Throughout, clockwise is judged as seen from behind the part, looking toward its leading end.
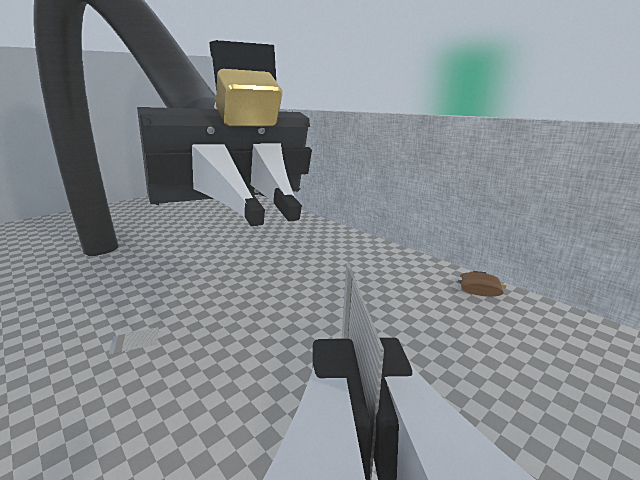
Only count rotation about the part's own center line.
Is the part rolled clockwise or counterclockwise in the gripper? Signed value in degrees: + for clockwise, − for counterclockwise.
4
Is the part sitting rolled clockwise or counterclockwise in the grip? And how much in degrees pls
clockwise, 4 degrees
